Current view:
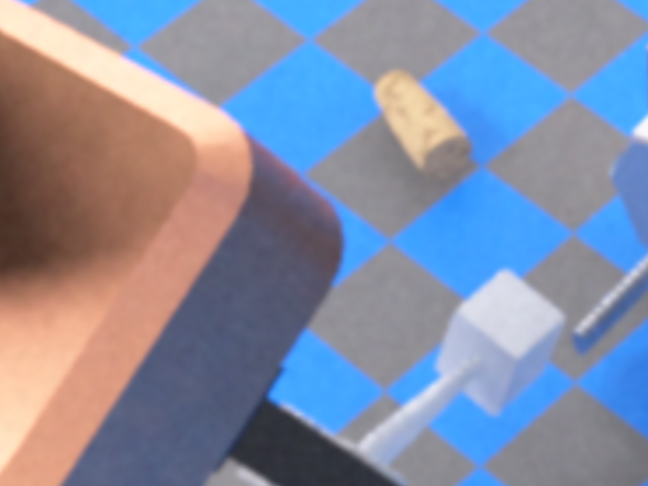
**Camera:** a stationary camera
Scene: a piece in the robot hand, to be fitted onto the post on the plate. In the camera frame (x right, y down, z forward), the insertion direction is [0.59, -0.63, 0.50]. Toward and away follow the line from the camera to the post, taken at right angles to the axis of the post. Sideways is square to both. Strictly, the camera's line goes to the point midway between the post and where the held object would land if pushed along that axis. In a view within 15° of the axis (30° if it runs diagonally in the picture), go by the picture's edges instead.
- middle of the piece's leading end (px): x=524, y=321
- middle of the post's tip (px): x=579, y=343
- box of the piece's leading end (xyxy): [483, 266, 567, 374]
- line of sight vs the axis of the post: 65°
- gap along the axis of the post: 2.2 mm
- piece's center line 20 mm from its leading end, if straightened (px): x=453, y=392
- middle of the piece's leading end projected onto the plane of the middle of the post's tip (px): x=532, y=313

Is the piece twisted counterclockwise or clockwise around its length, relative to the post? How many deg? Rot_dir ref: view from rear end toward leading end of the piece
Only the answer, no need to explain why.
13° clockwise

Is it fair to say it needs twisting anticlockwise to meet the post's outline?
Yes

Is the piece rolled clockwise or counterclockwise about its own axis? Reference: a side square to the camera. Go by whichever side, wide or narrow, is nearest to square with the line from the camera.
counterclockwise

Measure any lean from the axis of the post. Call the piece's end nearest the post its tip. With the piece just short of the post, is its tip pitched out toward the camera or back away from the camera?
Back away from the camera
